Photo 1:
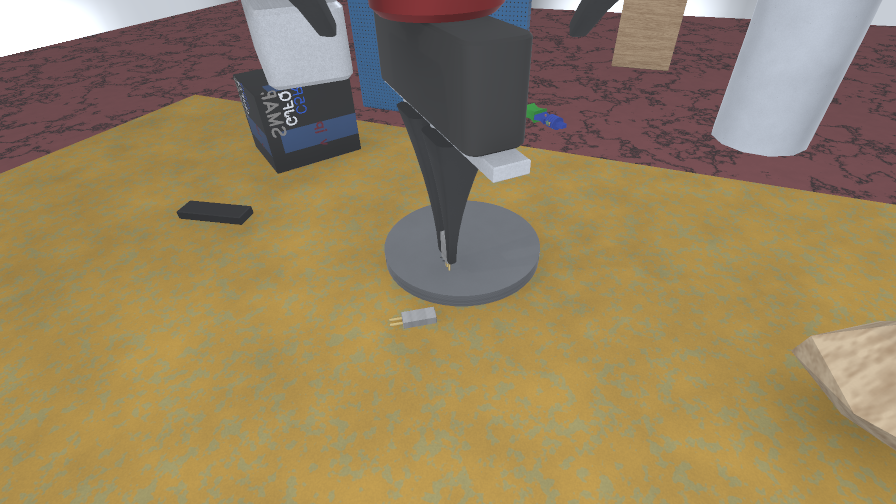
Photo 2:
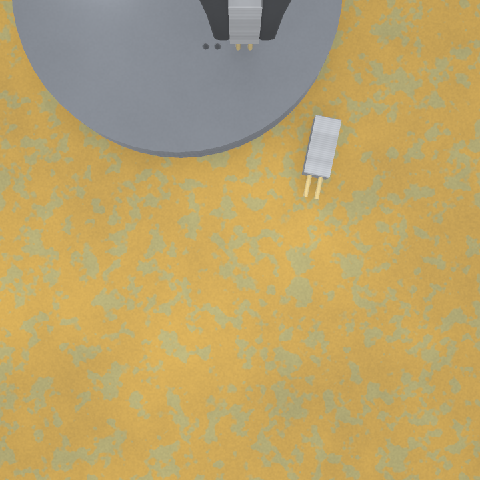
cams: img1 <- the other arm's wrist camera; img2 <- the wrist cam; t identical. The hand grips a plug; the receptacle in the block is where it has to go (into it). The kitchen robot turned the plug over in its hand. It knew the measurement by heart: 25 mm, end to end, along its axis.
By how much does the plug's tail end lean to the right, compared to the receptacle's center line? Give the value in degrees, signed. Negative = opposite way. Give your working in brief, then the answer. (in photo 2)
Tip at (244, 48)
20 mm back along its center line: (244, 9)
If it were straight, that would be at (244, 9)
The difference has a component of 0.0 px to the left
At about 4.07 px/mm, that's 0.0 / 4.07 = 0.0 mm
Its tail end leans asin(0.0 / 20) = 0° that way
So: 0

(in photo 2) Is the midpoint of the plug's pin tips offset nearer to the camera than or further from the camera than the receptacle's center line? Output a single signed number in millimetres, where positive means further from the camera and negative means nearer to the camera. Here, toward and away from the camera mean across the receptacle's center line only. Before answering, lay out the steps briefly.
Photo 2: tip at (244, 48), receptacle at (211, 46)
Photo 1: tip at (448, 268), receptacle at (442, 258)
Let g be the gap along the axis, d the offset away from photo 2's camera, and s the offset to the right in photo 2
s ≈ 9.5 mm
In photo 2 it looks -1.7 mm out along the axis: 0.43 g + 0.9 d - 0.07 s = -1.7
In photo 1 it looks -5.7 mm out along the axis: 0.77 g + 0.27 d - 0.58 s = -5.7
Solving: g = 0.2 mm, d = -1.2 mm
So: -1.2
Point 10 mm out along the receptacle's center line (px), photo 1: (442, 245)
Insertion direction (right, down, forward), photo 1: [0.03, 0.78, 0.63]
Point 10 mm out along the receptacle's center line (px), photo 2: (209, 28)
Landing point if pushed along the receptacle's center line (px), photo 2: (244, 48)
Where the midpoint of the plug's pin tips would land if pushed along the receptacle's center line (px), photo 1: (448, 268)

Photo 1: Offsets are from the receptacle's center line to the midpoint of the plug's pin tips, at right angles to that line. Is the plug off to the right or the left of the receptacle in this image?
The right

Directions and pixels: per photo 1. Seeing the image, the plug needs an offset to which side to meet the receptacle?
The left
